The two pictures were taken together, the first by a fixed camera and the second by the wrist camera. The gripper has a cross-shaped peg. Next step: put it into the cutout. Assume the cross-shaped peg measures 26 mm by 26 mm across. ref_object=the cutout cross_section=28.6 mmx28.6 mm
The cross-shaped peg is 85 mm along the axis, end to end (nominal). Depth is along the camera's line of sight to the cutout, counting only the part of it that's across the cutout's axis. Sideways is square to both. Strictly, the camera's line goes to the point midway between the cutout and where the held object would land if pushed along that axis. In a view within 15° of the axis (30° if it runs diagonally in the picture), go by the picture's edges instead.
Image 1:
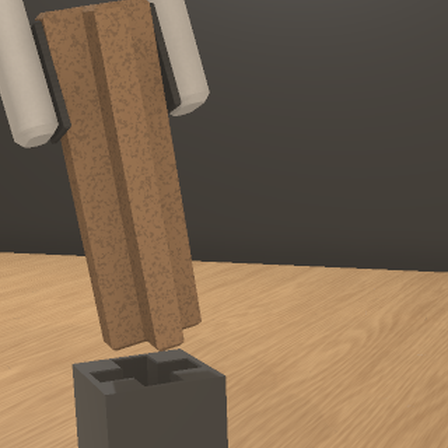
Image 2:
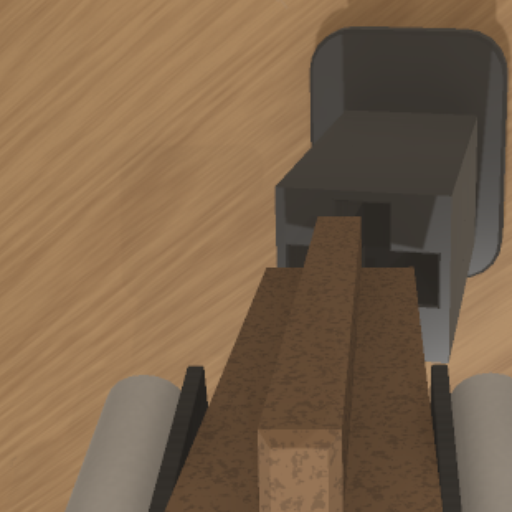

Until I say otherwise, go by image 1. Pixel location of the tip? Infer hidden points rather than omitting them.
(153, 335)
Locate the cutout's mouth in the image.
(146, 369)
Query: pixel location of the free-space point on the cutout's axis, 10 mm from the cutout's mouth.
(144, 334)
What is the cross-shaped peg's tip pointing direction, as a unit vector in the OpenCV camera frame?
[0.14, 0.92, 0.36]
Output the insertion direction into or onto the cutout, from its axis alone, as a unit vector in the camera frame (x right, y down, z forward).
[0.03, 0.98, 0.21]
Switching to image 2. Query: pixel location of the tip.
(340, 286)
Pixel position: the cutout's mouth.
(362, 275)
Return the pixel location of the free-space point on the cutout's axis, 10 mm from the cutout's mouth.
(351, 297)
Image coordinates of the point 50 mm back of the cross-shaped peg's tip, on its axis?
(323, 406)
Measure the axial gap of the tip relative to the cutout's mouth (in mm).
10 mm
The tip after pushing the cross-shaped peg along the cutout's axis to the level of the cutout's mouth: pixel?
(351, 265)
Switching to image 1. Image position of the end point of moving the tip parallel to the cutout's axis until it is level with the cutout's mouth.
(155, 370)
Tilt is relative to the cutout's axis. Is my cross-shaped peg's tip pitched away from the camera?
Yes.
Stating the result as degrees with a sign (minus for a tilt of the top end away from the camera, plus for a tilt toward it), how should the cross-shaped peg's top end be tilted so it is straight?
-8.9°
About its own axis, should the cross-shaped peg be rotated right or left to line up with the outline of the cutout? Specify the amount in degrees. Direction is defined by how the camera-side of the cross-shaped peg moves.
left, 0.8°
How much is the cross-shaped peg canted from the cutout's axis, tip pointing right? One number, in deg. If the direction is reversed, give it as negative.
7.2
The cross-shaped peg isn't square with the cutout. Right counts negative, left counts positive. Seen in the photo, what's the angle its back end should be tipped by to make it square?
-7.2°
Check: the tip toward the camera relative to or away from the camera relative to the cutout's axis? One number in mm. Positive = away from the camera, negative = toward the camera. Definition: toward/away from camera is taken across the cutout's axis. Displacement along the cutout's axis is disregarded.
-1
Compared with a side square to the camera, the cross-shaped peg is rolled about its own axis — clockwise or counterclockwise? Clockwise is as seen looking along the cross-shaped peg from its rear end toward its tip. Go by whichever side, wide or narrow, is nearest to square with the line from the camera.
counterclockwise
